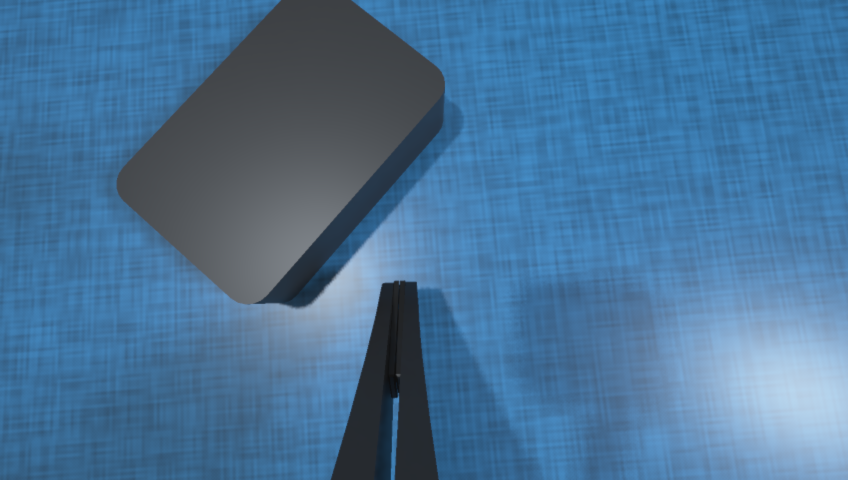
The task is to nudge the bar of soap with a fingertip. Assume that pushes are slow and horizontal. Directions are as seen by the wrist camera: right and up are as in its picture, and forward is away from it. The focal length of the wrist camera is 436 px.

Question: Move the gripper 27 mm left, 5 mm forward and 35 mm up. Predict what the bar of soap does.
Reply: It slides along with almost no turn.

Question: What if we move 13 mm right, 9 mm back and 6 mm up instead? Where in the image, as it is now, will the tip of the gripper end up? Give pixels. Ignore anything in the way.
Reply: (444, 273)

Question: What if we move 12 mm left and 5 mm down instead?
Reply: (359, 309)
